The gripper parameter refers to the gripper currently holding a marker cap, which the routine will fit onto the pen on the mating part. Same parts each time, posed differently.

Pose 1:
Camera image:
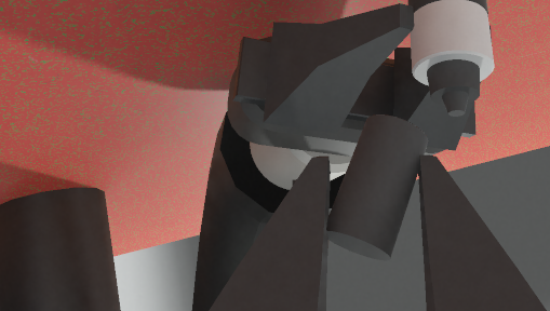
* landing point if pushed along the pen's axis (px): [396, 114]

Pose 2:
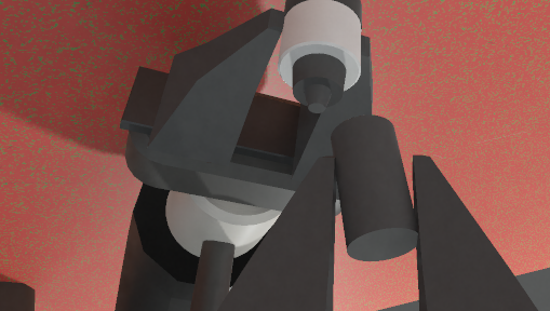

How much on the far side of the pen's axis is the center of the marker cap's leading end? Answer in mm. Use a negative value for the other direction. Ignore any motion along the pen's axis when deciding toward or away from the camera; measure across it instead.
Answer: 8.6
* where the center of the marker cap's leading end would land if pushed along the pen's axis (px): [362, 129]

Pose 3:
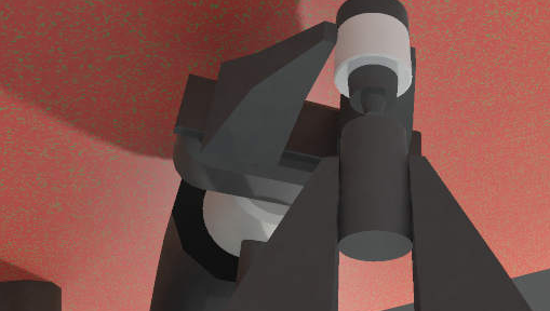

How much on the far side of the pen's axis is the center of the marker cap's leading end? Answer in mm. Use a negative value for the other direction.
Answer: 0.0
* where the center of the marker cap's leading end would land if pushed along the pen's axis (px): [373, 115]

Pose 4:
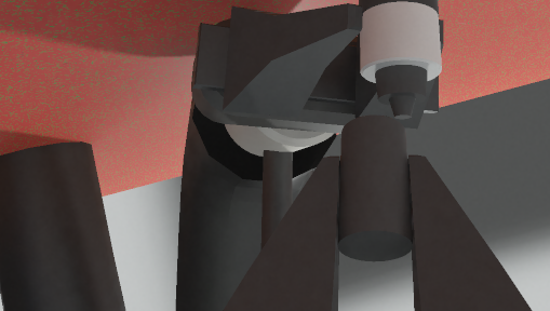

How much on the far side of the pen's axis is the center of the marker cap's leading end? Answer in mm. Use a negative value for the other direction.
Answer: -0.6
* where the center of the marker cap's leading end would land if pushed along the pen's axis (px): [373, 117]

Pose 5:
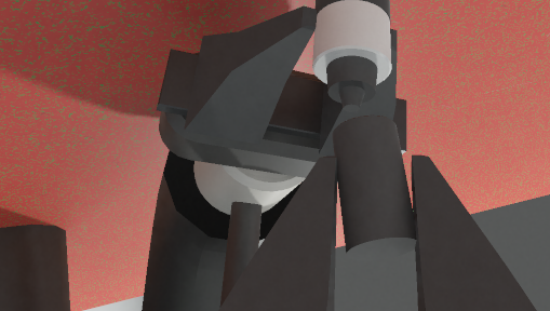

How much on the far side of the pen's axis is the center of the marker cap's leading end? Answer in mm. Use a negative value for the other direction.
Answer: -0.2
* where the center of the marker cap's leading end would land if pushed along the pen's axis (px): [364, 108]

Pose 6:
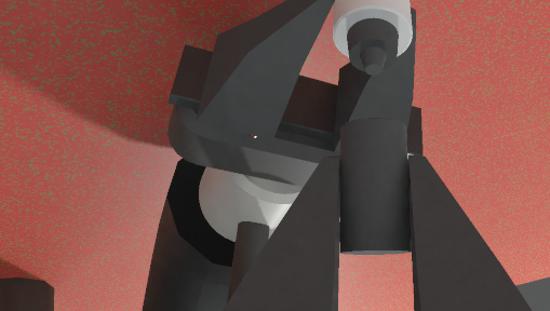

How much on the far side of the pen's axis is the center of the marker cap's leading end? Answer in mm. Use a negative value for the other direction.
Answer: 8.2
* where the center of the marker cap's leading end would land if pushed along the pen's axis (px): [372, 90]

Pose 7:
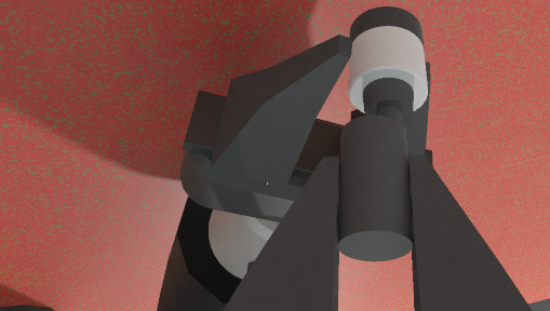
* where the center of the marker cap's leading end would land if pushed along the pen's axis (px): [373, 129]

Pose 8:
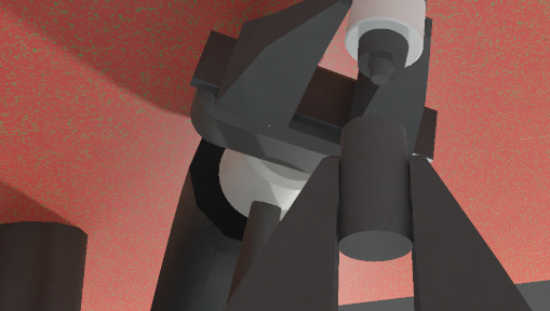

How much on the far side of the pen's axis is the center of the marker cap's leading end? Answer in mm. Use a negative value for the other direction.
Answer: 6.9
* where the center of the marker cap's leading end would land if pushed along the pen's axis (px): [378, 95]
